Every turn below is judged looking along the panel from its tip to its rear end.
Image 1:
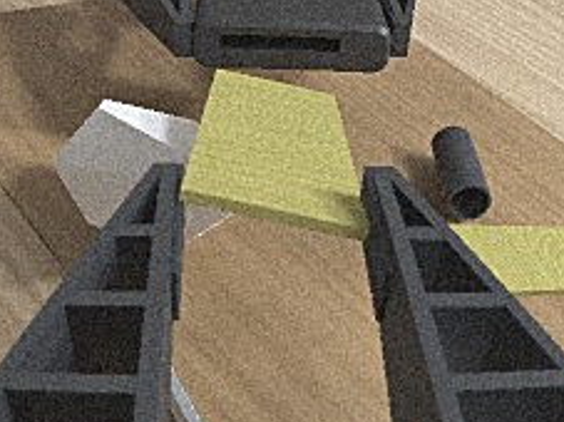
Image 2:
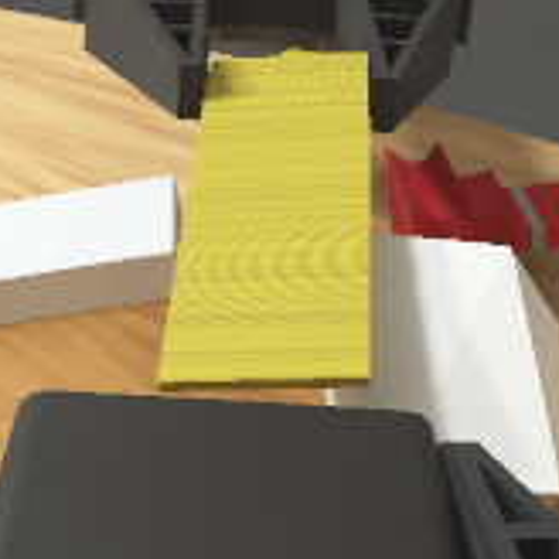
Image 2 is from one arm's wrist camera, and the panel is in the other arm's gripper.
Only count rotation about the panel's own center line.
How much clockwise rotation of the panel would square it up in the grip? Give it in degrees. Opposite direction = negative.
11
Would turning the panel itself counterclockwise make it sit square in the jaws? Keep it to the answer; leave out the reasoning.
No
